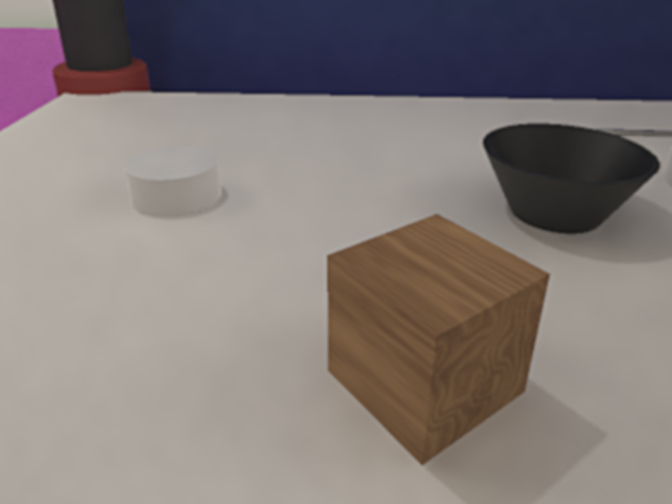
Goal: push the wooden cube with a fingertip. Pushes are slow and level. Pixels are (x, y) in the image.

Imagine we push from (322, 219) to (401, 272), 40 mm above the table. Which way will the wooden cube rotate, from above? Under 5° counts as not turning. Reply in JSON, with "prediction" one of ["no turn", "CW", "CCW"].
{"prediction": "no turn"}
